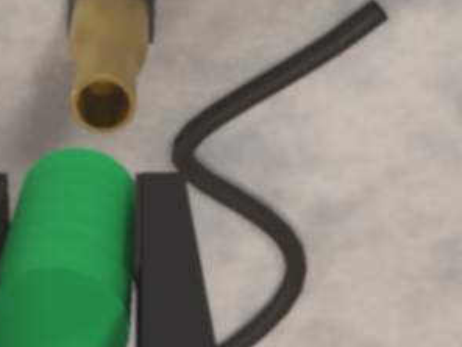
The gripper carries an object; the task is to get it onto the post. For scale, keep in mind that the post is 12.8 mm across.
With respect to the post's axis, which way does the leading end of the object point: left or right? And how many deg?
right, 2°
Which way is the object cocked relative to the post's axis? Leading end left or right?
right
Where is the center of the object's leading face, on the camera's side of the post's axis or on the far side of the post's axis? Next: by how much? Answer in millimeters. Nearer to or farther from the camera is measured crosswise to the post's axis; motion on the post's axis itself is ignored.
camera's side, 5 mm
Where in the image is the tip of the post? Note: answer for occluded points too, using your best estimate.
(103, 105)
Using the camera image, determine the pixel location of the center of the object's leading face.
(79, 199)
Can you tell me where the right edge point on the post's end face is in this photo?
(136, 108)
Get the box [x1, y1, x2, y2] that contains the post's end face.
[70, 75, 136, 134]
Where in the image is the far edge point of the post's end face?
(100, 134)
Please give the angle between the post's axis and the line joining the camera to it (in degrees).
27°
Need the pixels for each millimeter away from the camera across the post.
4.6
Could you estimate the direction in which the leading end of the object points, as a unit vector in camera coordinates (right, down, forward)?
[0.04, -0.35, 0.94]
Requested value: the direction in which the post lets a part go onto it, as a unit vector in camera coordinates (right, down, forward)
[0.00, -0.35, 0.94]
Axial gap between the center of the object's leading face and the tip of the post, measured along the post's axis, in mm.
41 mm
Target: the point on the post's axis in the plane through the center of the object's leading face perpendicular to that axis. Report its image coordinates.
(93, 228)
